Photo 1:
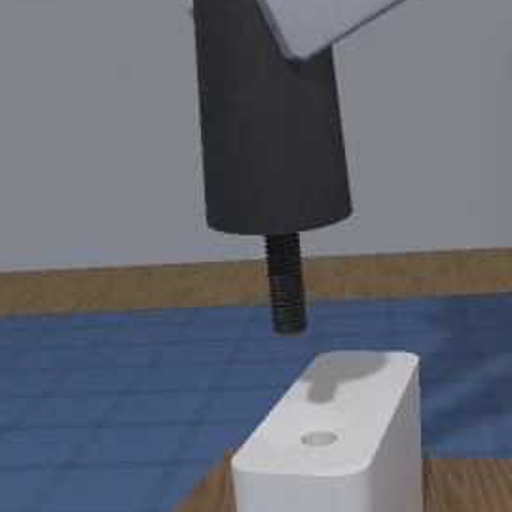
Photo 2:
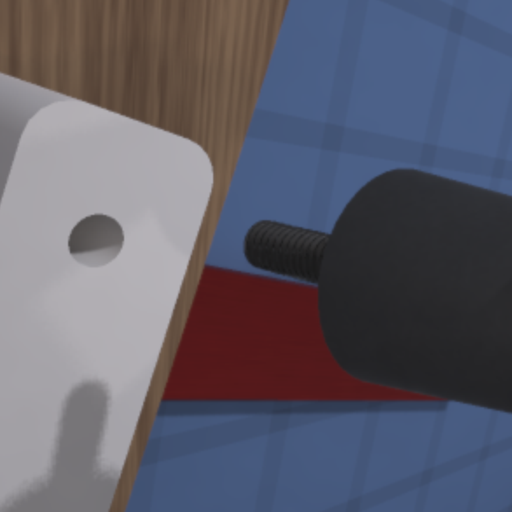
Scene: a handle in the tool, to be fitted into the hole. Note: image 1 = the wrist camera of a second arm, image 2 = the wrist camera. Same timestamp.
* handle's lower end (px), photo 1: [290, 328]
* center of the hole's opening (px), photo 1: [318, 438]
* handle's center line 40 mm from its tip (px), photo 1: [267, 82]
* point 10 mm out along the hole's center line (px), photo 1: [315, 388]
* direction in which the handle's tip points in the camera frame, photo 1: [0.07, 0.90, 0.44]
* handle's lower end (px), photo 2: [262, 244]
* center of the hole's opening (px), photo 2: [96, 240]
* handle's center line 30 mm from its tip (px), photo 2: [478, 297]
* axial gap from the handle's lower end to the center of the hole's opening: 23.3 mm
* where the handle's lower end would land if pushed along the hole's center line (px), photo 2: [126, 191]
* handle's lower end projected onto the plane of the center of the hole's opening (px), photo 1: [300, 453]
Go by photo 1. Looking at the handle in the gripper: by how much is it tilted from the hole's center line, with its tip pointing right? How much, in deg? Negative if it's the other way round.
+1
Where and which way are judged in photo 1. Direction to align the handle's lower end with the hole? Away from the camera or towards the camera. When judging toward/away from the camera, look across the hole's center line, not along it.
away
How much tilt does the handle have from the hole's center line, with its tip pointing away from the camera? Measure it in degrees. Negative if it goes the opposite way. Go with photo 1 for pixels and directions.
+6
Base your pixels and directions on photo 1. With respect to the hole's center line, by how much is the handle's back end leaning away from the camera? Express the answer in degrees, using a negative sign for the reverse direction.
-6
